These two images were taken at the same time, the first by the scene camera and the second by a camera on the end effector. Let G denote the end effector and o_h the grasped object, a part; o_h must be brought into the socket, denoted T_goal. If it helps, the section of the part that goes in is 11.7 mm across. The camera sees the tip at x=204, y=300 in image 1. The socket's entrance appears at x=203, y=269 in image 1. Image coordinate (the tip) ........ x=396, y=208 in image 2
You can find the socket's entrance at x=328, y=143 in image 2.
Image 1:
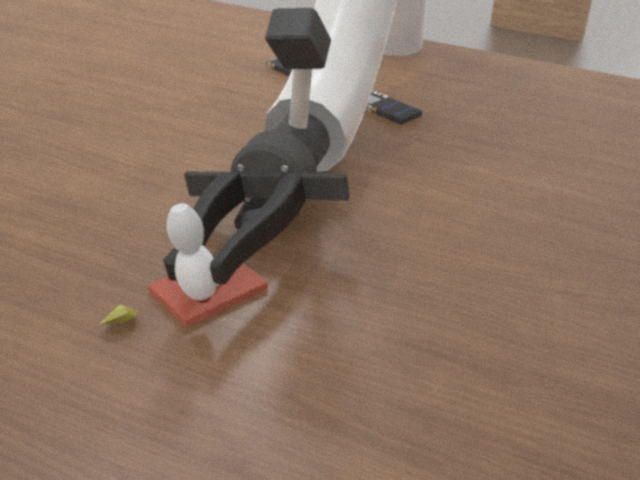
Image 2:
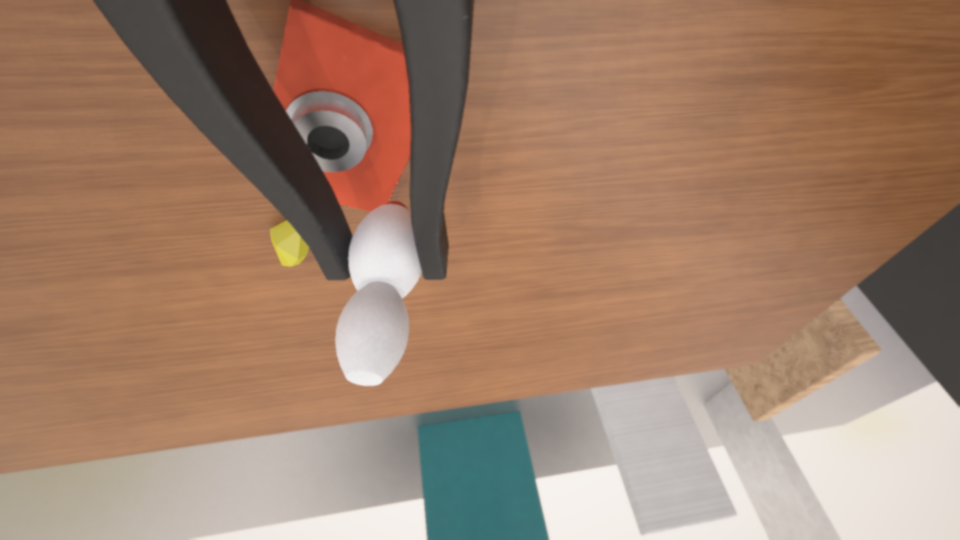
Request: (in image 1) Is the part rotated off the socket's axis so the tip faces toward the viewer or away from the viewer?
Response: Toward
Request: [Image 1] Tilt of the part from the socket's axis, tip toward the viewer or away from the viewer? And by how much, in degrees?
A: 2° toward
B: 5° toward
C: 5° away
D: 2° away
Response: B
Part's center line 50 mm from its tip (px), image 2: x=373, y=330
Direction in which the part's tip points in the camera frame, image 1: [0.15, 0.85, 0.50]
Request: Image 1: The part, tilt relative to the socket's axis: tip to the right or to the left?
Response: Right
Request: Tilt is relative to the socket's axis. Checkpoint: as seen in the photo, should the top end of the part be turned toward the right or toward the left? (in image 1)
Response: right
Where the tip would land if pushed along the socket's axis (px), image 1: x=204, y=301
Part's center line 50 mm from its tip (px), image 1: x=185, y=229
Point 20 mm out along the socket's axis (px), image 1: x=202, y=243
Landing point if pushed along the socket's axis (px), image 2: x=396, y=206
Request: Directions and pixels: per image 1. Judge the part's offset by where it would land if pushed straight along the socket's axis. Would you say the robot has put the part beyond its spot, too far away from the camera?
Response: No
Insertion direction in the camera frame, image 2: [-0.17, -0.78, 0.60]
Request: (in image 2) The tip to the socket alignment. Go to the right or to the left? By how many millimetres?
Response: Left, 21.3 mm
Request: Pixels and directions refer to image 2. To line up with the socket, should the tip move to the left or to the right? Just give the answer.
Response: Left
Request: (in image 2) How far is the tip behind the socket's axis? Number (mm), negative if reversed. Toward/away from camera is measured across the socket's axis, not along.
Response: 25.9
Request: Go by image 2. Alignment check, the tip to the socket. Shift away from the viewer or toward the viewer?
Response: Toward
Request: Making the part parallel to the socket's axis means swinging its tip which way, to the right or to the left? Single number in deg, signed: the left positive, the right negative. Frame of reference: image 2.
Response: 11
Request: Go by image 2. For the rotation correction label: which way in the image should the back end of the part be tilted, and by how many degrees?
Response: Right, 11°
